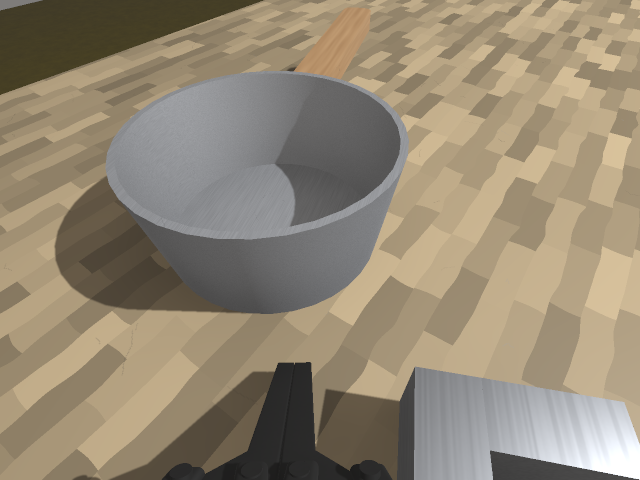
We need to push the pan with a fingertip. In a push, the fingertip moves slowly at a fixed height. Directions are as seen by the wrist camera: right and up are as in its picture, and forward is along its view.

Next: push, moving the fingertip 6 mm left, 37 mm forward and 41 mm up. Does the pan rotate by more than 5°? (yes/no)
no

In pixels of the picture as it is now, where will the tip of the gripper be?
(287, 269)

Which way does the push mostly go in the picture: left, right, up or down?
up

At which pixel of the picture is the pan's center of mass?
(277, 182)

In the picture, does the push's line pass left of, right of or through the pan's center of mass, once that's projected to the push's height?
Through it

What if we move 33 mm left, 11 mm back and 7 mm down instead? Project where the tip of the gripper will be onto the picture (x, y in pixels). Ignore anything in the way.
(199, 416)

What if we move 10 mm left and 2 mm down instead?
(267, 388)
